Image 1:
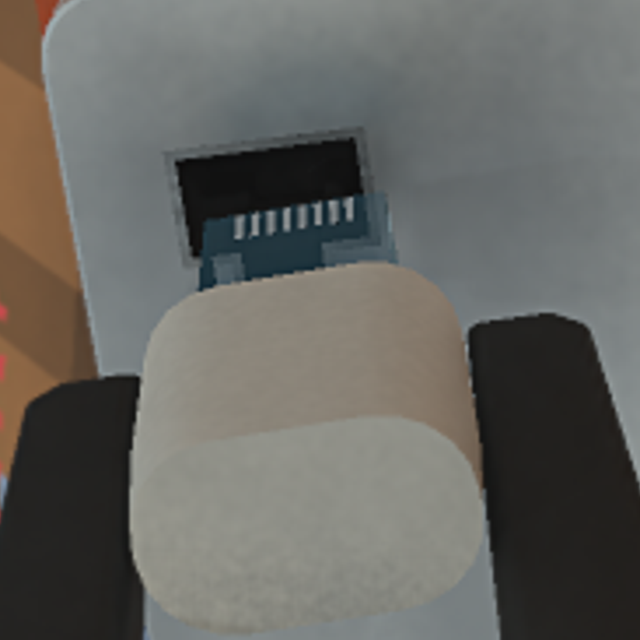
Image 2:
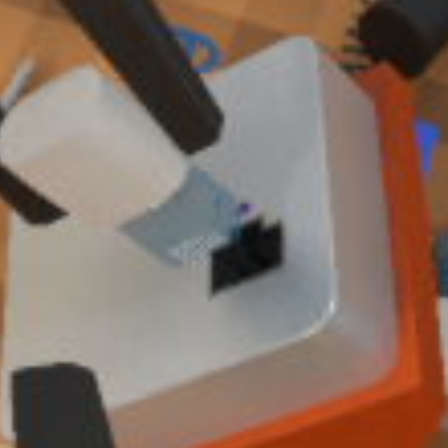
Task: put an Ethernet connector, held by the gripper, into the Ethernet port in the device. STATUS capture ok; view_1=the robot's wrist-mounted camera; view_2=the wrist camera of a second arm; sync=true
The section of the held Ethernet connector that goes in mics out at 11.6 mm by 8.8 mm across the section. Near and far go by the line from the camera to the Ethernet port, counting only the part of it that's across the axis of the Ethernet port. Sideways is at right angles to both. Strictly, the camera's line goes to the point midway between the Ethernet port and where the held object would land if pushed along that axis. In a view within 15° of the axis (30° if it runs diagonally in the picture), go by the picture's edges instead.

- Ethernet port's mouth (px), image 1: (272, 198)
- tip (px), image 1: (303, 252)
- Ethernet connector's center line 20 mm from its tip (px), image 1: (305, 401)
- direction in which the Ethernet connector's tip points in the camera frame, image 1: [0.02, -0.27, 0.96]
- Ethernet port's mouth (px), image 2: (247, 258)
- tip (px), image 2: (207, 234)
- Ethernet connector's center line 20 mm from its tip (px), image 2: (114, 165)
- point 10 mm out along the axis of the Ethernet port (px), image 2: (205, 225)
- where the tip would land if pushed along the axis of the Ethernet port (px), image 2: (234, 256)
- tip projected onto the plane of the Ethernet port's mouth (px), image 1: (307, 211)
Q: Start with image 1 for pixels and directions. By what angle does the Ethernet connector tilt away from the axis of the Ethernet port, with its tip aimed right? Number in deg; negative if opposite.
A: -2
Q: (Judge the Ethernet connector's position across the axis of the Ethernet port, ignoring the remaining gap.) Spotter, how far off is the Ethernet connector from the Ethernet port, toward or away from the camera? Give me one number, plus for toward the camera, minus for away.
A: -1 mm
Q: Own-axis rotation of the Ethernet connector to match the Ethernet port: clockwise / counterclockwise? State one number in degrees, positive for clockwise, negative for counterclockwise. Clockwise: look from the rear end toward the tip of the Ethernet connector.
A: 2
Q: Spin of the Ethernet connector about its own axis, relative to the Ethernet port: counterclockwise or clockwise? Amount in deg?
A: 2 deg counterclockwise
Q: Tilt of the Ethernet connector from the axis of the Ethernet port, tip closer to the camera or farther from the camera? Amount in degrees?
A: 0 deg
